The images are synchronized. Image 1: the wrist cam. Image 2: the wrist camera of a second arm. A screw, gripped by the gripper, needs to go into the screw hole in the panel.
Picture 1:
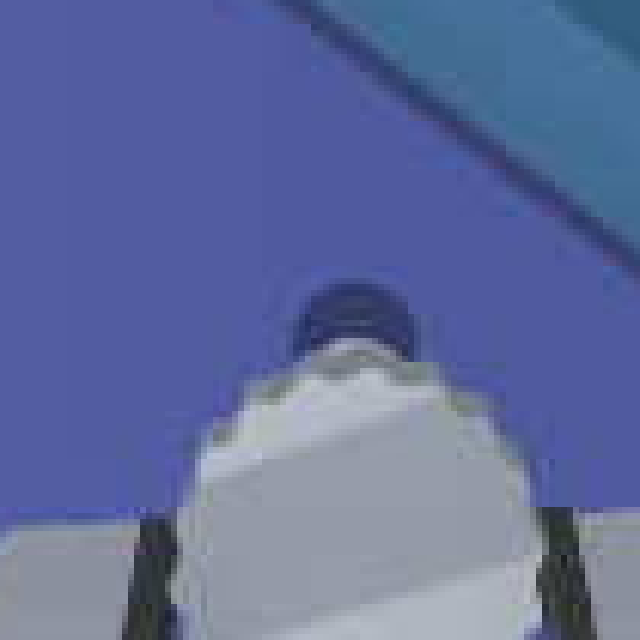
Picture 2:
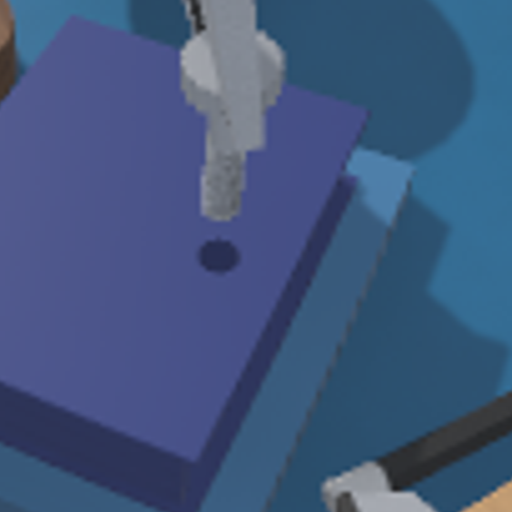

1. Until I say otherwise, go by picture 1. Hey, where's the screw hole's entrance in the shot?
(355, 347)
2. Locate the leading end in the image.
(356, 397)
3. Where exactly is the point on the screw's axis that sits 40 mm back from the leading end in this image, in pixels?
(357, 556)
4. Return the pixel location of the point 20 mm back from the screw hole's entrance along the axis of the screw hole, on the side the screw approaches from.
(355, 404)
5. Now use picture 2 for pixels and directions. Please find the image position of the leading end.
(221, 207)
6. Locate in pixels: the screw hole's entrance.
(218, 256)
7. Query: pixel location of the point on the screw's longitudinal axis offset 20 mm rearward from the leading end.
(226, 141)
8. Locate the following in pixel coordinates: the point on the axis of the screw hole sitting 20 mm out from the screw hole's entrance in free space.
(223, 196)
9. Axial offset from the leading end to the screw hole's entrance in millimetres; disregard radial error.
16.6 mm
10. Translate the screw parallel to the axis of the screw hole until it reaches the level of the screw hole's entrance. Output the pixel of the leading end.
(217, 256)
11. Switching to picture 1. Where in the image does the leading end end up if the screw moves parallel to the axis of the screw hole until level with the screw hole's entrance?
(355, 351)
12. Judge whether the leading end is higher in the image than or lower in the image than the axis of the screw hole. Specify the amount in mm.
Lower, 0.3 mm
